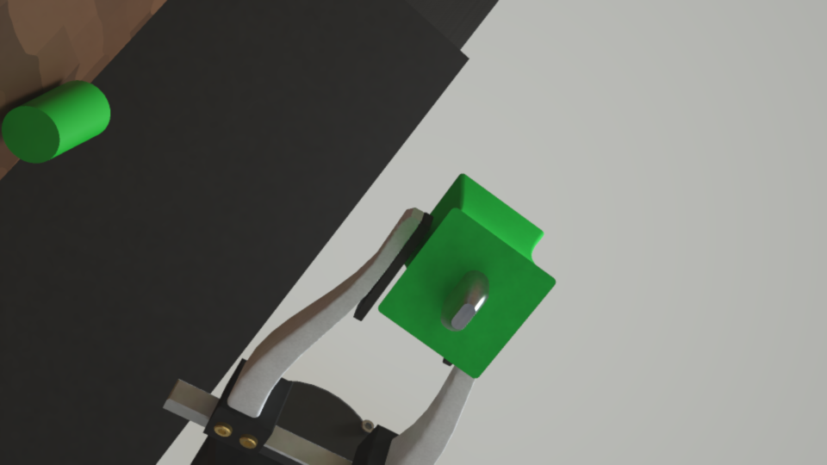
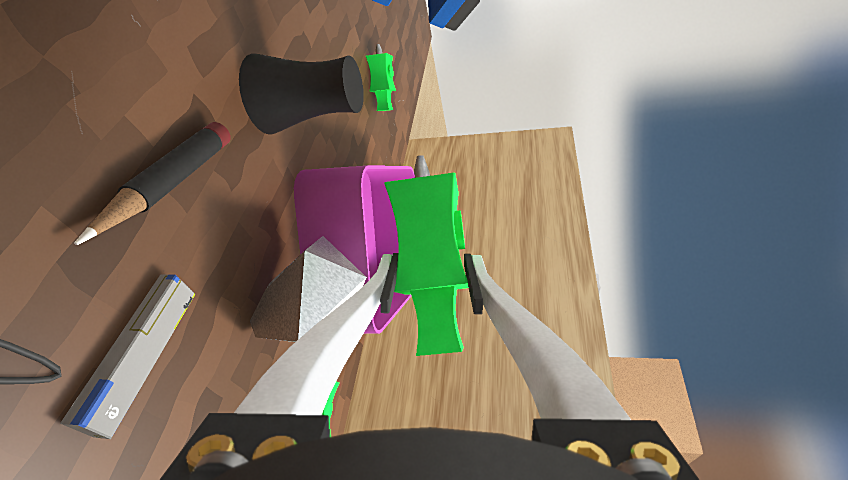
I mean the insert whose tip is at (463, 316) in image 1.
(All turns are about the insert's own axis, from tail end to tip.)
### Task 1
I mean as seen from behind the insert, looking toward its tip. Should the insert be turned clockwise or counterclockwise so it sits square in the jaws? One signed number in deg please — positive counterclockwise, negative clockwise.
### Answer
-6
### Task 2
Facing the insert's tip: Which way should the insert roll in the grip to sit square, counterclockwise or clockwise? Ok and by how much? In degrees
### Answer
counterclockwise, 6°
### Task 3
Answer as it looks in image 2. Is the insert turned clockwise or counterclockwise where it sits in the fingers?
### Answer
counterclockwise
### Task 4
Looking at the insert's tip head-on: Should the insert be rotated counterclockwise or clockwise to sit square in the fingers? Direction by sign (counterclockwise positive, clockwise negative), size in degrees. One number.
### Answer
6
